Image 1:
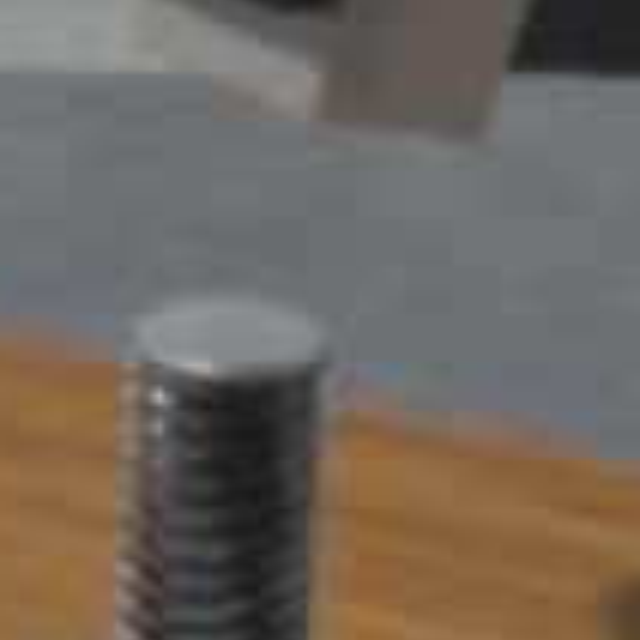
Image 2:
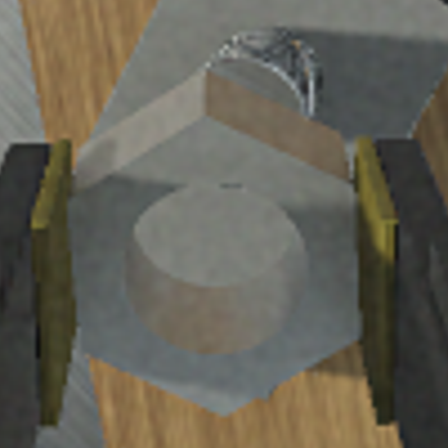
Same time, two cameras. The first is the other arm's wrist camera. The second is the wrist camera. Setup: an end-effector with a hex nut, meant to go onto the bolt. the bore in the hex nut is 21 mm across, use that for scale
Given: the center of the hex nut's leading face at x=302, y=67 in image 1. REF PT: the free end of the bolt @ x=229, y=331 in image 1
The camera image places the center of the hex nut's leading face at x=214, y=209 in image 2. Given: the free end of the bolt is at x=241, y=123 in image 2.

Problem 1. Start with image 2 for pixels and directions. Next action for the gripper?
Tilt the hex nut's back end 7° to the left and 11° toward the top of the picture, pivoting on its leading end. Move the hex nut 0.8 mm to the right and 6.5 mm toward the top of the picture. Then push it straight on.
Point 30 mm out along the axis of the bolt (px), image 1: x=247, y=23
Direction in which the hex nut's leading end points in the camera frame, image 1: [-0.27, 0.91, 0.31]
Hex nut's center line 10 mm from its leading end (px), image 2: x=214, y=244
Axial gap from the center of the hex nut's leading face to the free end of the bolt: 27.2 mm
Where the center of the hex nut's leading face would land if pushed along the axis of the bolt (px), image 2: x=235, y=168
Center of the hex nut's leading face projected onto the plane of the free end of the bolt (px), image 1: x=283, y=349
